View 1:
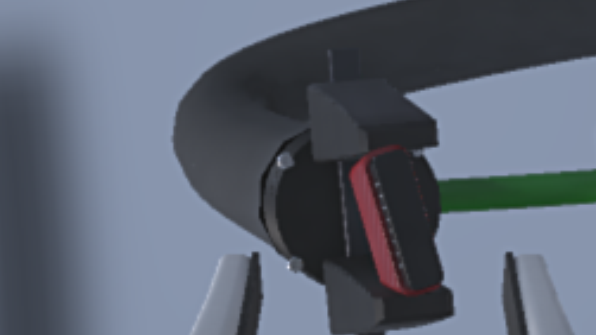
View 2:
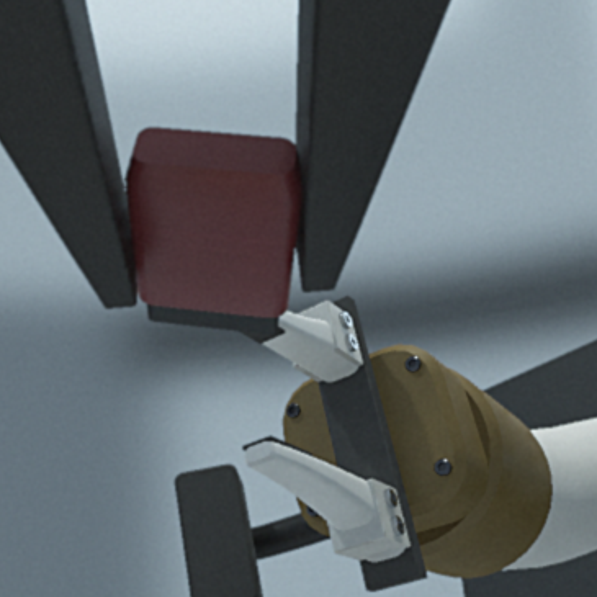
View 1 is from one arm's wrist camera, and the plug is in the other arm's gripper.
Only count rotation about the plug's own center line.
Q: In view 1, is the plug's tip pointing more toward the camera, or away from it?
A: toward
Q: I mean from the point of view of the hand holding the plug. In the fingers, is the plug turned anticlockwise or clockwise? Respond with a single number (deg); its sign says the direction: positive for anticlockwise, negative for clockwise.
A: -10.7
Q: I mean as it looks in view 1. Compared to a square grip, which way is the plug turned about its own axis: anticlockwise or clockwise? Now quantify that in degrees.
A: 10.7° anticlockwise
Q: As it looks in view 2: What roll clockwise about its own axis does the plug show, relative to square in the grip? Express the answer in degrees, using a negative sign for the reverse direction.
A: 10.7
